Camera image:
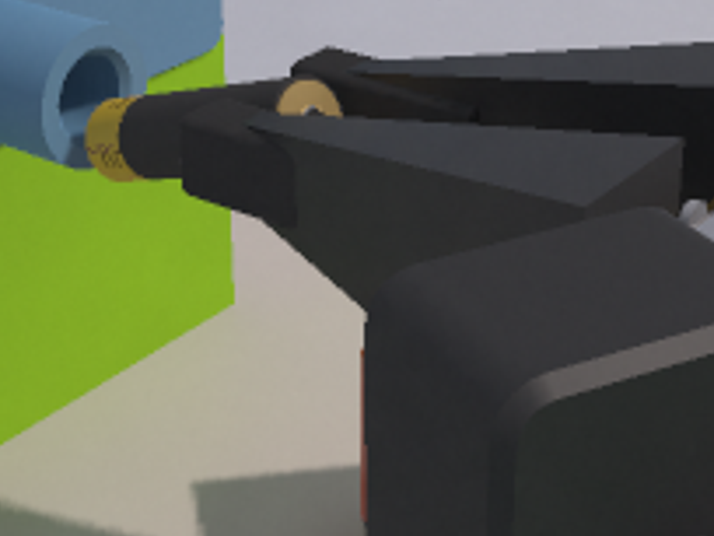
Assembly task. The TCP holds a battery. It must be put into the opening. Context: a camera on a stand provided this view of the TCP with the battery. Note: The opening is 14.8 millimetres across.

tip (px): [118, 140]
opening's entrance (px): [95, 97]
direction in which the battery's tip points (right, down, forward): [-0.61, 0.02, 0.79]
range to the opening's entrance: 29.8 cm
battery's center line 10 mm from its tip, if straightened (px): [161, 154]
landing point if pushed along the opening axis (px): [98, 133]
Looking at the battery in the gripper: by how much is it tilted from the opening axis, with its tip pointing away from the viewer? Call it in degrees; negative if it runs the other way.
+16
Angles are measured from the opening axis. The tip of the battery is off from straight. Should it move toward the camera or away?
toward
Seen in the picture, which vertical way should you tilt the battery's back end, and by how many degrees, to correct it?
Down, 13°
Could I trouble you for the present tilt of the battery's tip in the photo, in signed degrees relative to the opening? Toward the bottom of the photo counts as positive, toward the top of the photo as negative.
+13°
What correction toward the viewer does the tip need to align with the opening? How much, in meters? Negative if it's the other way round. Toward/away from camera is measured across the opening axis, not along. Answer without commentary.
+0.0035
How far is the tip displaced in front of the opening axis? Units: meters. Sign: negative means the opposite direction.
-0.0035
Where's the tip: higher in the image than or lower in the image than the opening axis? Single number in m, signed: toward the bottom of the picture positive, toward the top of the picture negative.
+0.0058
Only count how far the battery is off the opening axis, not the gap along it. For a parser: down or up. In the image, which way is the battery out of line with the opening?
down
